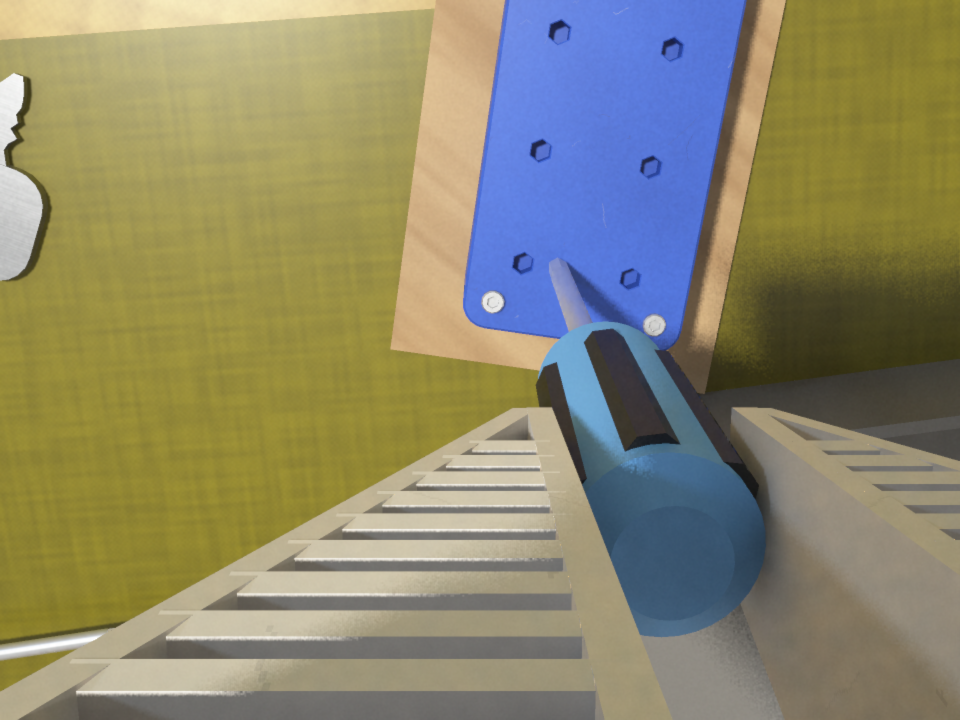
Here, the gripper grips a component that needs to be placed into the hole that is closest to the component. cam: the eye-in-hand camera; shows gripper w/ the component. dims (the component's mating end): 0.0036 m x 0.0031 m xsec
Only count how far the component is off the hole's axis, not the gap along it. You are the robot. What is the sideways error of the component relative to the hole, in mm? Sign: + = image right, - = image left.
+6.2 mm

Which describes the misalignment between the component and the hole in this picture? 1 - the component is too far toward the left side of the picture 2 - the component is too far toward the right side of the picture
2

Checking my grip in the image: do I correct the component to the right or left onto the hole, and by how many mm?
Left, 6.2 mm

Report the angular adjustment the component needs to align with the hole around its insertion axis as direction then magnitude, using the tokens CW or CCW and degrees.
CW 8.3

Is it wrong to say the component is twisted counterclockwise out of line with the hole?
No

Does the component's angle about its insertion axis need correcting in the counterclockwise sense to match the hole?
No.
